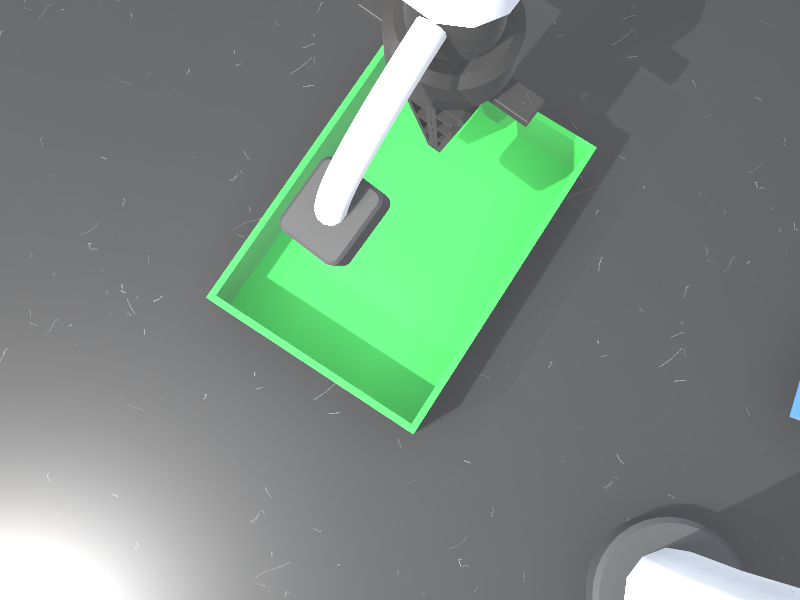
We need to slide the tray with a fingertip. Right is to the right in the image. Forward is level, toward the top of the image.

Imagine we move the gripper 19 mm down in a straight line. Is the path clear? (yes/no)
yes
